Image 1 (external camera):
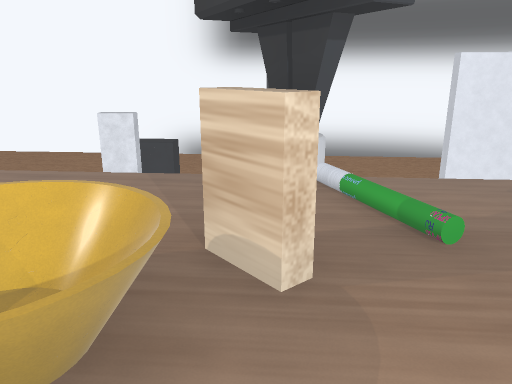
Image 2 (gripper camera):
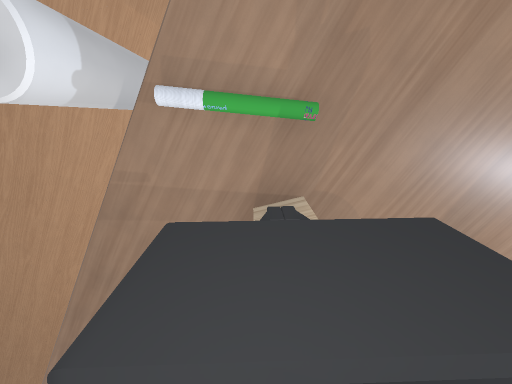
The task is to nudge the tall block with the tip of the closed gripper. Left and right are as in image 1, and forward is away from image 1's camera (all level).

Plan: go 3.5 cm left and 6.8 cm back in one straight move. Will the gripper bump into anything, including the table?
Yes
